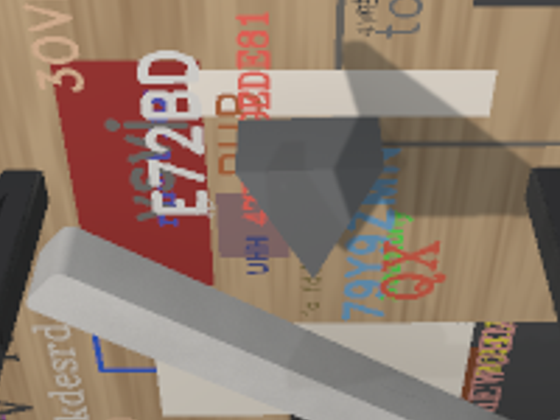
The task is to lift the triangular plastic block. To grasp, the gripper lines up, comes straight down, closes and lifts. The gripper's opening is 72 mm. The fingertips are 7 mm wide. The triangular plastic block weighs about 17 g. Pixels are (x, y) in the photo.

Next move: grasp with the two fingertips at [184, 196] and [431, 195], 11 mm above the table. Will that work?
Yes.
